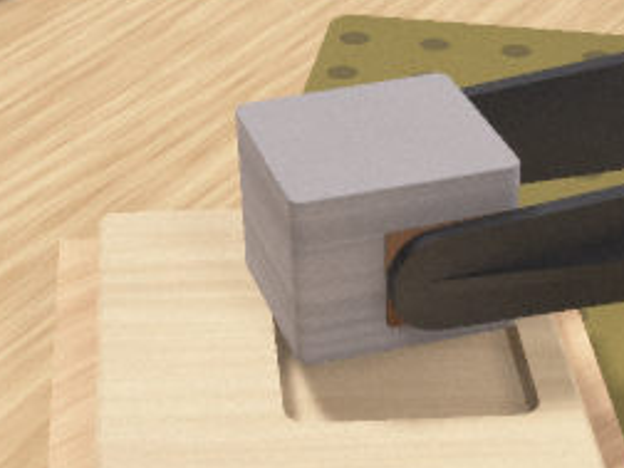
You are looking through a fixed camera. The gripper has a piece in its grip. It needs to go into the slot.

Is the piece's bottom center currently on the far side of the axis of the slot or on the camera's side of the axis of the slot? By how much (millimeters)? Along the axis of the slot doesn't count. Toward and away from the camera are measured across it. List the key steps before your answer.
Bottom at (376, 291), slot at (399, 348)
Gap along the axis ≈ 2.2 mm
Pushed straight in, it lands at (376, 299)
Its miss has a component of 47.6 px away from the camera
Scale that way ≈ 2.33 px/mm
Offset = 47.6 / 2.33 = 20.4 mm
Answer: 20.4 mm to the far side
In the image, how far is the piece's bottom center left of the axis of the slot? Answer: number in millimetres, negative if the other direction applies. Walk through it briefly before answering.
Bottom at (376, 291), slot at (399, 348)
Gap along the axis ≈ 2.2 mm
Pushed straight in, it lands at (376, 299)
Its miss has a component of 25.2 px left
Scale that way ≈ 4.35 px/mm
Offset = 25.2 / 4.35 = 5.8 mm
Answer: 5.8
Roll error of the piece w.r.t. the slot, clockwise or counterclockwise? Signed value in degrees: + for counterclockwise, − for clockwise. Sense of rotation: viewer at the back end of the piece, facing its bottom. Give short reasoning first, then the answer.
Across its bottom, its midline runs from (270, 311) to (480, 272)
Matched to the slot, that would run from (266, 300) to (486, 283)
So it's rolled about 11° counterclockwise
Answer: 11
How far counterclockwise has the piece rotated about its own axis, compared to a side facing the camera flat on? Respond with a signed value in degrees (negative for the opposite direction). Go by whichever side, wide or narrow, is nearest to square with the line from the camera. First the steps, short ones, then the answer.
Across its bottom, its midline runs from (270, 311) to (480, 272)
Square to the camera, that would run from (266, 294) to (487, 288)
So it's rolled about 17° counterclockwise
Answer: 17
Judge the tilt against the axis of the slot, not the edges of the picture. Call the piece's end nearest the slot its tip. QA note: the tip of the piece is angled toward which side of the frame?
Right
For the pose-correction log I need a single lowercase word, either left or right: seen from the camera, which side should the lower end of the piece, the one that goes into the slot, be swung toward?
left
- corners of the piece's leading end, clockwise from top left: (242, 259), (445, 223), (520, 326), (300, 367)
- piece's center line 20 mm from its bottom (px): (375, 215)
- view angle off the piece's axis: 60 degrees
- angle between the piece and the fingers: 90 degrees
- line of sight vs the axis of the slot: 57 degrees
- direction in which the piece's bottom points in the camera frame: [0.04, 0.80, 0.60]
